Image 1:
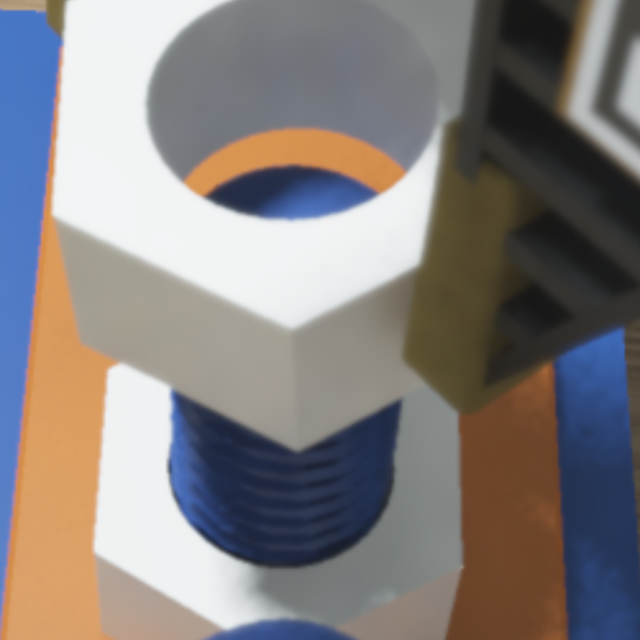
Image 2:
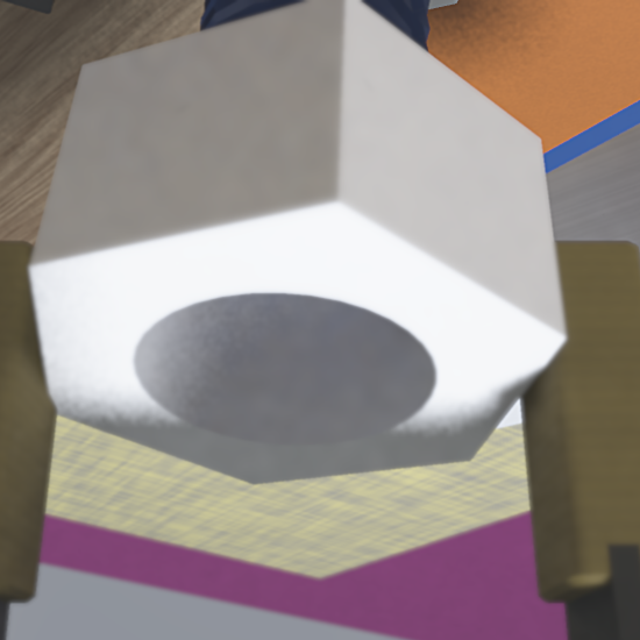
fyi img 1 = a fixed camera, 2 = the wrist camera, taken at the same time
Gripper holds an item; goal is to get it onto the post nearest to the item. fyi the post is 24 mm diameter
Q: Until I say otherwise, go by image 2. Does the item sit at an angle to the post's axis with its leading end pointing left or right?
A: left

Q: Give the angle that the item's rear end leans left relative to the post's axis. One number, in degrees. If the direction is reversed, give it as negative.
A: -2

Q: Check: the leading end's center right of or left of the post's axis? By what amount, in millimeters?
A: 0.0 mm

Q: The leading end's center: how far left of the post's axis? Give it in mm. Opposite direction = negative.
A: 0.0

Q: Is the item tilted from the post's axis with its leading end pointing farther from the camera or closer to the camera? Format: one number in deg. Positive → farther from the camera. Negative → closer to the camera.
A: 3

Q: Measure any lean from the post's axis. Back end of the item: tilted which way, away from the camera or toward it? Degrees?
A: Toward the camera, 3°

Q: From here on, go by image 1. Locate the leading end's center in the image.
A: (297, 237)

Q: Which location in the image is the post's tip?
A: (295, 260)

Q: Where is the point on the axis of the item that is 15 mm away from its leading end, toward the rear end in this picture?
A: (293, 138)

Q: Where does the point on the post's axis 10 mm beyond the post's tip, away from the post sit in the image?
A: (299, 197)

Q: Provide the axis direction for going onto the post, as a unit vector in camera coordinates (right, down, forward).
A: [-0.02, 0.55, 0.83]

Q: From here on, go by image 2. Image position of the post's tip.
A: (301, 157)

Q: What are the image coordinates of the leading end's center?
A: (298, 188)

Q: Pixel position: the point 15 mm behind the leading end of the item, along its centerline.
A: (289, 323)

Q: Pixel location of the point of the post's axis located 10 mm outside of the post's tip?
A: (292, 244)

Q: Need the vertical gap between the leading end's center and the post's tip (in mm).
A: 3.7

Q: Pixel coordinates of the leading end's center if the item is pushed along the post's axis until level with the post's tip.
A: (301, 157)

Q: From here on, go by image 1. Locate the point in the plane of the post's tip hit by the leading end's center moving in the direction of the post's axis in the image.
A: (295, 260)

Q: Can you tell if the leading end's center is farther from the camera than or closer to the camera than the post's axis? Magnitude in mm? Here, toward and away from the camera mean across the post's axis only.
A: 0.0 mm
